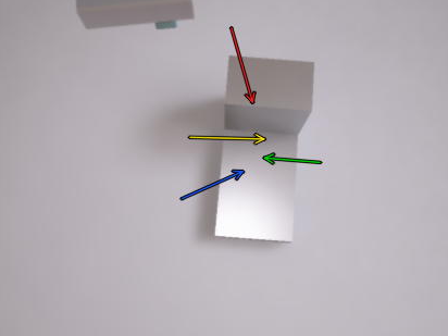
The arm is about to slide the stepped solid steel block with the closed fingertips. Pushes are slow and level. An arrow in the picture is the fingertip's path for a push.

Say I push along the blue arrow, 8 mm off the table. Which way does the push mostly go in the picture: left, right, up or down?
right

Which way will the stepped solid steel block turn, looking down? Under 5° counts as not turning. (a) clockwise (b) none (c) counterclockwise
c
